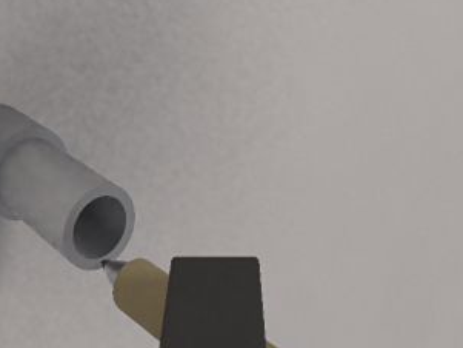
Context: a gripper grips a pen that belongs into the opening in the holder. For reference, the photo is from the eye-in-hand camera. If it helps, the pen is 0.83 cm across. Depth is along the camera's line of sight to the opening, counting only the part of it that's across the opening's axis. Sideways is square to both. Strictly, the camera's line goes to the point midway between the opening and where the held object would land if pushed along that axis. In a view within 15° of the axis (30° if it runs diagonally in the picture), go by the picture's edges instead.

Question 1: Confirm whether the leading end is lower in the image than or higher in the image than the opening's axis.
Lower
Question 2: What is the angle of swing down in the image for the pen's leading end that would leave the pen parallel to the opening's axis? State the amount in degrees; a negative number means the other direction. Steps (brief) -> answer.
Leading end at (103, 261)
20 mm back along its center line: (164, 306)
If it were straight, that would be at (164, 311)
The difference has a component of 3.4 px up in the image
At about 7.24 px/mm, that's 3.4 / 7.24 = 0.5 mm
Its rear end leans asin(0.5 / 20) = 1° that way, so its leading end points down in the image
Final answer: -1
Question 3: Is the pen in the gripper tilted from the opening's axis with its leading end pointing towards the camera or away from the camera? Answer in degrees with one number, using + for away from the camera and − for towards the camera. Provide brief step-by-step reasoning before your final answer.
If it were straight, the pen would be seen about 38° from end-on
It's seen about 36° from end-on
Its rear end leans 38 - 36 = 2° towards the camera, so its leading end points away from the camera
Final answer: 2
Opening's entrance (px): (100, 227)
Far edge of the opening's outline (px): (119, 242)
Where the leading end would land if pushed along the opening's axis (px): (99, 258)
